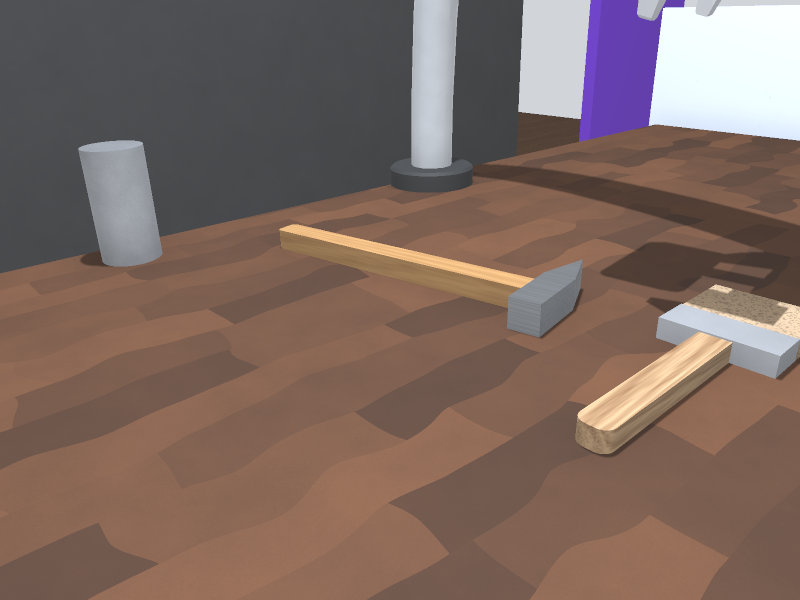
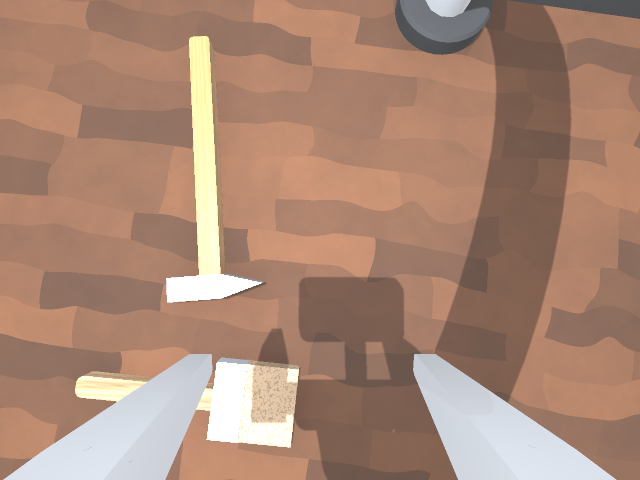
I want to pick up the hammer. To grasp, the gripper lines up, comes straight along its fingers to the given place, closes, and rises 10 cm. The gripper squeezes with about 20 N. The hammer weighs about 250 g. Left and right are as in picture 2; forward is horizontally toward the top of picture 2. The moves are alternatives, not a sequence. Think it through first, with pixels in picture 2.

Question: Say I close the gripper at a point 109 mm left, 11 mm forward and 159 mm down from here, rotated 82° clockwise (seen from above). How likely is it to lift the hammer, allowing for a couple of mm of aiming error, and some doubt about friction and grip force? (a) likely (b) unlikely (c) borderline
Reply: Open fingertips: (187, 253) and (196, 340)
Their height above the table: 7 mm
Way in: clear.
The fingers overlap it by 15 mm from their tips.
Width at the pads: 20 mm
Once gripped, the pads press on it head-on.
Weight: about 250 g
Center of mass: (208, 265)
The pads can hold that.
Answer: a

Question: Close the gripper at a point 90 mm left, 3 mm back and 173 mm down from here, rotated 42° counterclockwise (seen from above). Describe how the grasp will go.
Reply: Open fingertips: (185, 339) and (249, 282)
Their height above the table: -7 mm
Way in: a finger hits the hammer at (252, 286).
Answer: A finger hits the hammer on the way in.

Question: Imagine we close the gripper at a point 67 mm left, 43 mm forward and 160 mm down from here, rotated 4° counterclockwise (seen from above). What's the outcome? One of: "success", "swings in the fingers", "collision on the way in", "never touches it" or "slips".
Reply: Open fingertips: (197, 263) and (283, 257)
Their height above the table: 6 mm
Way in: clear.
The fingers overlap it by 11 mm from their tips.
Width at the pads: 18 mm
Once gripped, the pads press on it head-on.
Weight: about 250 g
Center of mass: (208, 265)
The pads can hold that.
Answer: success

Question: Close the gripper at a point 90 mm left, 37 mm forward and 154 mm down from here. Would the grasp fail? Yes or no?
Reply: Open fingertips: (168, 267) and (257, 267)
Their height above the table: 12 mm
Way in: clear.
The fingers overlap it by 10 mm from their tips.
Width at the pads: 25 mm
Once gripped, the pads press on it head-on.
Weight: about 250 g
Center of mass: (208, 265)
The pads can hold that.
Answer: No

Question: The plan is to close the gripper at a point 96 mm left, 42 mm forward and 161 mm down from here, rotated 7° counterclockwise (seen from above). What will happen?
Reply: Open fingertips: (165, 266) and (251, 256)
Their height above the table: 5 mm
Way in: clear.
The fingers overlap it by 12 mm from their tips.
Width at the pads: 18 mm
Once gripped, the pads press on it head-on.
Weight: about 250 g
Center of mass: (208, 265)
The pads can hold that.
Answer: It's held firmly, and lifts cleanly.

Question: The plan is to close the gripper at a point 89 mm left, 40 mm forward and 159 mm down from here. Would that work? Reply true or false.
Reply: Open fingertips: (171, 263) and (258, 264)
Their height above the table: 7 mm
Way in: clear.
The fingers overlap it by 10 mm from their tips.
Width at the pads: 18 mm
Once gripped, the pads press on it head-on.
Weight: about 250 g
Center of mass: (208, 265)
The pads can hold that.
Answer: true
